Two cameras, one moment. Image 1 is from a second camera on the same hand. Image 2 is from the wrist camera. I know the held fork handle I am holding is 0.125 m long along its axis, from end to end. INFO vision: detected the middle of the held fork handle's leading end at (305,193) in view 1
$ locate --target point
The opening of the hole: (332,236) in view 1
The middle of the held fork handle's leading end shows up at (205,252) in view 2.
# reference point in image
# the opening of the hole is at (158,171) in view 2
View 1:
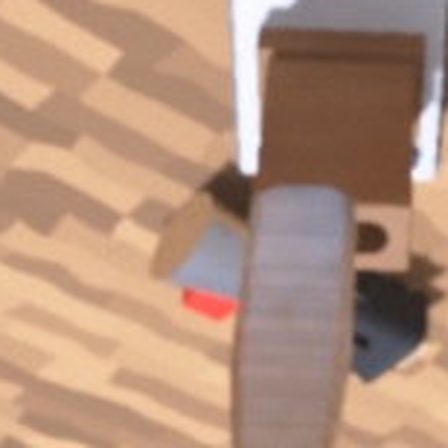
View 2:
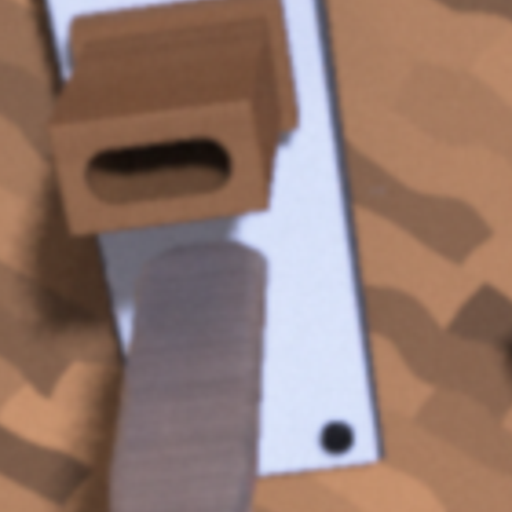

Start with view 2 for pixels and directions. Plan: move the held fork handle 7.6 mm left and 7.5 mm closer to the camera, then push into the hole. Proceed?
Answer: Not yet. Tilt the held fork handle's back end 3° left and 8° closer to the camera, pivoting on its leading end. Then make that move, and slide it straight in.

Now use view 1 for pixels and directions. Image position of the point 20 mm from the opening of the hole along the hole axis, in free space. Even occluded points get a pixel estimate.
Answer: (327,327)

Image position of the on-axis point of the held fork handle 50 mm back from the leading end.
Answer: (286,401)

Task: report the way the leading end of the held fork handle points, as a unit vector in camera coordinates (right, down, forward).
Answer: [0.00, -0.68, 0.74]

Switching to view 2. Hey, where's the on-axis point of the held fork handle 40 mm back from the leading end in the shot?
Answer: (186,452)

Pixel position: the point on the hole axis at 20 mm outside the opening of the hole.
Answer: (140,234)

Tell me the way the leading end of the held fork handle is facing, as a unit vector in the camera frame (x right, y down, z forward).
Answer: [0.00, -0.68, 0.74]

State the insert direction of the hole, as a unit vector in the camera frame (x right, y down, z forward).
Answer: [0.02, -0.56, 0.83]

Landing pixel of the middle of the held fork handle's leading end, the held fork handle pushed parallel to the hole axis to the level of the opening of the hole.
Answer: (206,246)

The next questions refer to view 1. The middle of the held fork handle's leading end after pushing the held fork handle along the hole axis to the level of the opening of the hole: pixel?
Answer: (306,185)

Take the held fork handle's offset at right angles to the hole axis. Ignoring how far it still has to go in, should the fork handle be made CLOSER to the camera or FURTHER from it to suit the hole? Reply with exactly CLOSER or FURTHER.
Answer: FURTHER

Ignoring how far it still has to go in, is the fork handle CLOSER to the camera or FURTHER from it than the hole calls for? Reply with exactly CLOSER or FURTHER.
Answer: CLOSER
